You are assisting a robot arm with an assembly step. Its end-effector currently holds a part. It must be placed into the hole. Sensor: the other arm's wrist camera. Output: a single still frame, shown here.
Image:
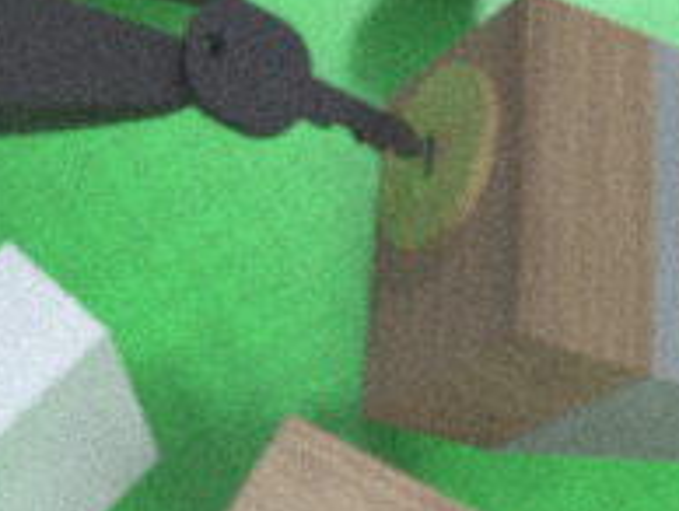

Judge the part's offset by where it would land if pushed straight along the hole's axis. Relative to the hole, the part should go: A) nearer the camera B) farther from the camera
A

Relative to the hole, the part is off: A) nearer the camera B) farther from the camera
B

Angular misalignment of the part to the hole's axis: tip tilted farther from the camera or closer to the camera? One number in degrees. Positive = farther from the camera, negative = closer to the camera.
-1

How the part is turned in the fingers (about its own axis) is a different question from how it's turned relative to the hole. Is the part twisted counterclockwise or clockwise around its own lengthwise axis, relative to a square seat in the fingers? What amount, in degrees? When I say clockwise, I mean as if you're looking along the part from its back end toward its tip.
Hard to tell from this view: somewhere between 20° clockwise and 16° counterclockwise. A closer look or another angle would help.

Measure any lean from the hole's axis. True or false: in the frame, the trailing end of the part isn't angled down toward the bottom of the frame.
True

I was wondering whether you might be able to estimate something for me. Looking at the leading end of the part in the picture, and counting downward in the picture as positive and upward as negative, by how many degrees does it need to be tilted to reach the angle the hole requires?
-6°

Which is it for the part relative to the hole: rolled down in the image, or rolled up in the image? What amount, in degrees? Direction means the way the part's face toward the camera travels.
Can't tell exactly from this view: probably between 19° up and 17° down. I'd look again from closer, or from another side.
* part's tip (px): (418, 152)
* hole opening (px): (429, 155)
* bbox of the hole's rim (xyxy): [424, 131, 435, 179]
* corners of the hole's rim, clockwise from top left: (427, 137), (435, 131), (432, 174), (424, 179)
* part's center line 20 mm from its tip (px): (316, 101)
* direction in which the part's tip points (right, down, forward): [0.82, 0.38, 0.43]
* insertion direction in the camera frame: [0.85, 0.28, 0.45]

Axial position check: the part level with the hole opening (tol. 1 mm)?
yes
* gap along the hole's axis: 1 mm
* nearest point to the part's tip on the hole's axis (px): (426, 154)
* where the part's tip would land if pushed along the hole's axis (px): (422, 153)
